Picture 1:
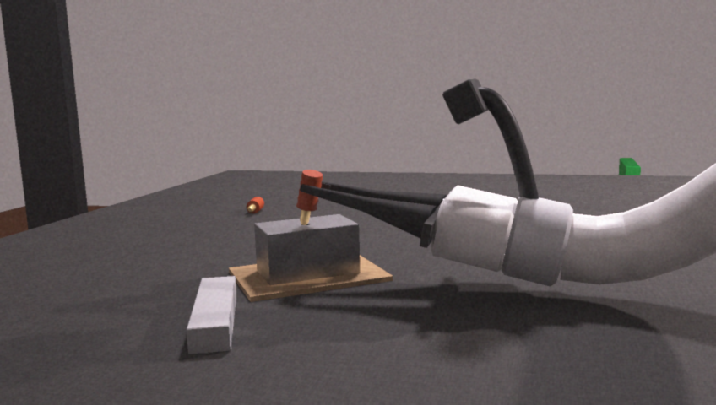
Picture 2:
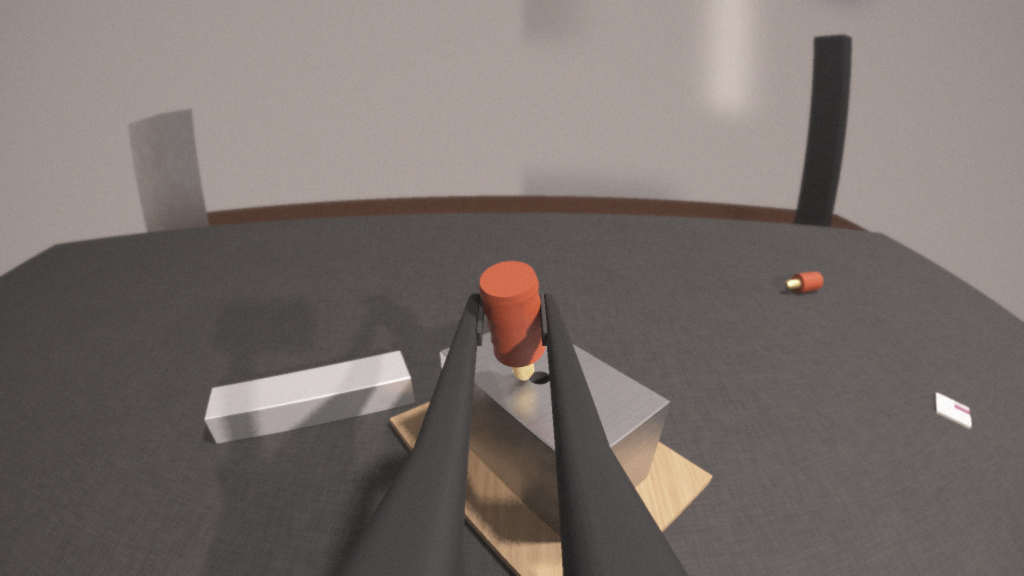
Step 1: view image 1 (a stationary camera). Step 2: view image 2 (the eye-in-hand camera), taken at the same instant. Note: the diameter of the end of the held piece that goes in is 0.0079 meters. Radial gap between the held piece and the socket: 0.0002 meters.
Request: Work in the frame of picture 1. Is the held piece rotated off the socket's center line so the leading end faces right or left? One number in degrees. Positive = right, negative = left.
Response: -11.2

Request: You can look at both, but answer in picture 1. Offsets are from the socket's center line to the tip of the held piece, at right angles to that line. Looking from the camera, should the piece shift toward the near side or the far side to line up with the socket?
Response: Far side

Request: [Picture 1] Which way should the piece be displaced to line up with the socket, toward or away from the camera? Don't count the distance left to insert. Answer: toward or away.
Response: away

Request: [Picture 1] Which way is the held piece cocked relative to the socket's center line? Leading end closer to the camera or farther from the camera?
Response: Farther

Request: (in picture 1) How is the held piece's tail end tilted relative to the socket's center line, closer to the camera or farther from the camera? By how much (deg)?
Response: Closer, 12.4°

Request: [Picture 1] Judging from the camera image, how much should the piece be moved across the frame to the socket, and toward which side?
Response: 2 mm toward the right

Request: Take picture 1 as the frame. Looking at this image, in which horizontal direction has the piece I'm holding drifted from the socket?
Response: To the left.
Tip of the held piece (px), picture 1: (303, 224)
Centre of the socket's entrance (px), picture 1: (305, 224)
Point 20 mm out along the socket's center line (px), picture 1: (304, 201)
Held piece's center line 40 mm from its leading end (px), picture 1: (311, 181)
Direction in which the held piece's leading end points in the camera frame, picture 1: [-0.19, 0.91, 0.37]
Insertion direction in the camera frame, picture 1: [0.03, 0.98, 0.18]
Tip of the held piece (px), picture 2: (524, 375)
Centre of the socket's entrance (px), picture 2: (539, 377)
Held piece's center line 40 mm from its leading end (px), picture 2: (510, 296)
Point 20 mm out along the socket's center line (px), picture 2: (541, 332)
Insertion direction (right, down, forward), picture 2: [0.00, 0.90, 0.43]
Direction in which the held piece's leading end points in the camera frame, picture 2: [0.13, 0.76, 0.64]
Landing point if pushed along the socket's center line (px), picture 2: (524, 378)
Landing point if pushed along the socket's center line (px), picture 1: (303, 225)

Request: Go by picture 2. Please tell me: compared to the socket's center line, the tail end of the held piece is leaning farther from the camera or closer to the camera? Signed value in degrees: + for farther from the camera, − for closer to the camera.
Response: -15.4

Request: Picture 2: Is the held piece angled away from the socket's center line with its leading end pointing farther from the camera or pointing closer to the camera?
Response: Farther
